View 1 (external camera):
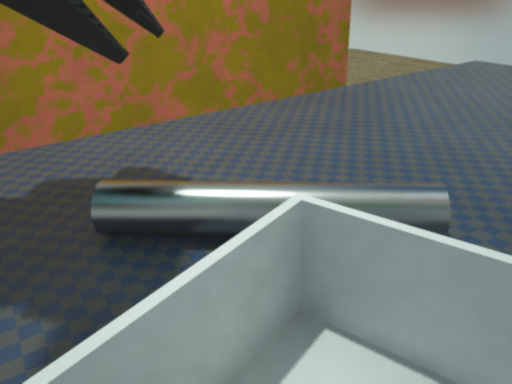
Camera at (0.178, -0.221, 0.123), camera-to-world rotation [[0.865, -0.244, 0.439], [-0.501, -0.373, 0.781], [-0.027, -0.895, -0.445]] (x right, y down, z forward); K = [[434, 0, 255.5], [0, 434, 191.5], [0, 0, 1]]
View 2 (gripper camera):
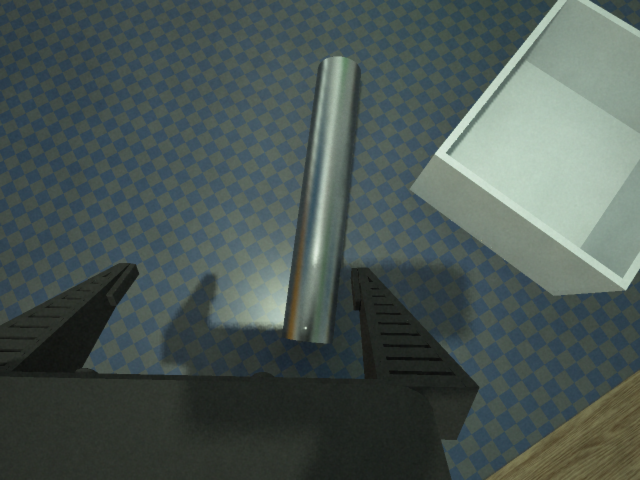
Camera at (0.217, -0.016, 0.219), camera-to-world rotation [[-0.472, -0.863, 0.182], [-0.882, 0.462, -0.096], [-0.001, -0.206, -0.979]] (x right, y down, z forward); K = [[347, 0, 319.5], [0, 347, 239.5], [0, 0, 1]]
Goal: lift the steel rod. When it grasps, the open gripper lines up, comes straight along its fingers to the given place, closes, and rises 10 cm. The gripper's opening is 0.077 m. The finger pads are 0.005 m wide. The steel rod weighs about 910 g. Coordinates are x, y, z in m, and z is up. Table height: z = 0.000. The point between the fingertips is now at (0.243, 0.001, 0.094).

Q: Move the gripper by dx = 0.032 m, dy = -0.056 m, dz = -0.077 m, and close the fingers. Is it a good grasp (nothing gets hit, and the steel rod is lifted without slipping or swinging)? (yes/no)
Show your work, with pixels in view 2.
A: Open fingertips: (267, 195) and (393, 197)
Their height above the table: 0.017 m
Way in: clear.
The fingers overlap it by 0.019 m from their tips.
Width at the pads: 0.028 m
Once gripped, the pads press on it about 10° from head-on.
Weight: about 910 g
Center of mass: (324, 194)
The pads can hold that.
Answer: yes

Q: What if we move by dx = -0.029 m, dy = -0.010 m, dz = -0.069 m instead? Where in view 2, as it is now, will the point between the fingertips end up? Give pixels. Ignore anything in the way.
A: (311, 322)

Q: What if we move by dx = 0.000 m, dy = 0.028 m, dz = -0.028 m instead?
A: (201, 308)
